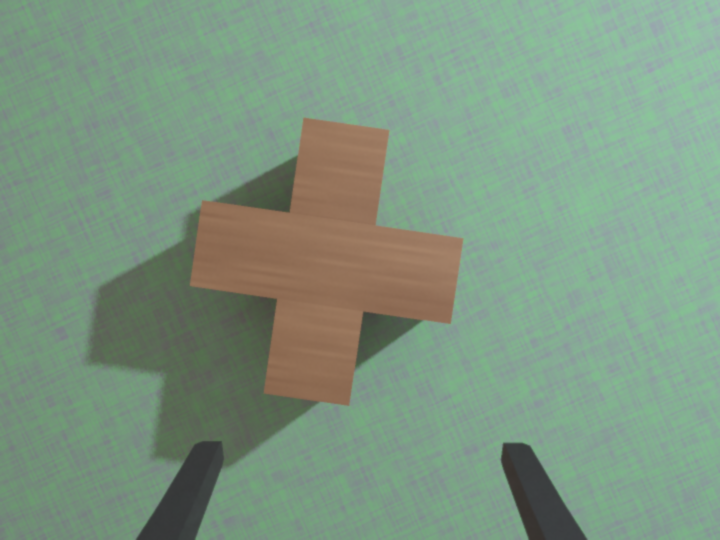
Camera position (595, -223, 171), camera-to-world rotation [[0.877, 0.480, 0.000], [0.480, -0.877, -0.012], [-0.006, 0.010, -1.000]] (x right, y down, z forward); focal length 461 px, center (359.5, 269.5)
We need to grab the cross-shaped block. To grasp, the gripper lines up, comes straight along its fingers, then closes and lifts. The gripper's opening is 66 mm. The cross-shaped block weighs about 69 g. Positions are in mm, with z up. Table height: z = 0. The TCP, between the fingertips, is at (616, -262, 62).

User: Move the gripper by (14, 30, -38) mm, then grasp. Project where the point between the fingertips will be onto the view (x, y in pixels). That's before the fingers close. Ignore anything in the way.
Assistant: (445, 340)

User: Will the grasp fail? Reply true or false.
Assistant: true
